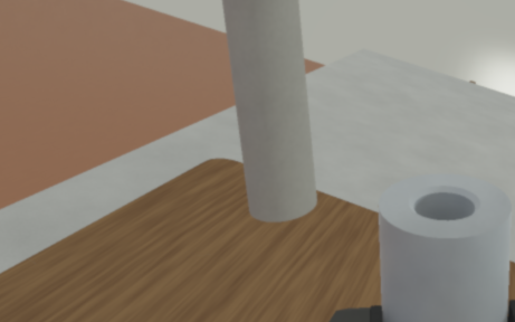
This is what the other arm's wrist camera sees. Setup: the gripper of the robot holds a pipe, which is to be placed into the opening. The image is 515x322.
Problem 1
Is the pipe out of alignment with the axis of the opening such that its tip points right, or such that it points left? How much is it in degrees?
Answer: Right, 1 degree

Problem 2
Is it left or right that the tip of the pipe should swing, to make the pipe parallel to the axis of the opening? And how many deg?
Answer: Left, 1 degree

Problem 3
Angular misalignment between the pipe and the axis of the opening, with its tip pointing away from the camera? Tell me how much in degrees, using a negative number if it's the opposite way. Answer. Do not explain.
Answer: 0

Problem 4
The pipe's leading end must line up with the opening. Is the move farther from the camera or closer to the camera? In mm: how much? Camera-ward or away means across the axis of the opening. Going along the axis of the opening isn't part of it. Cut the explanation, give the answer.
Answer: Farther, 9.0 mm

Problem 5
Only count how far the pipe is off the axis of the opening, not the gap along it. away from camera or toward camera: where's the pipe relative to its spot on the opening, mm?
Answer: toward camera, 9.0 mm

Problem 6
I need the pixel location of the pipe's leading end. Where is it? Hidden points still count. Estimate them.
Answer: [283, 204]

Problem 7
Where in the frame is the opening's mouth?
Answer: [444, 202]

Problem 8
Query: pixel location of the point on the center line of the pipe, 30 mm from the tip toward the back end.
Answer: [264, 34]

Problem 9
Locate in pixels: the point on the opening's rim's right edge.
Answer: [474, 200]

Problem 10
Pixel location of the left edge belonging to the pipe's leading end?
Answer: [249, 207]

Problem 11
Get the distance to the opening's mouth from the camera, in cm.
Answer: 10.7 cm

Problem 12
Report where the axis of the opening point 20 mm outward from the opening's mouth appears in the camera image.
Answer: [444, 105]

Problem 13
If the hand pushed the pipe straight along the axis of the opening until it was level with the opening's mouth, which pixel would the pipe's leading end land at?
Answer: [286, 235]
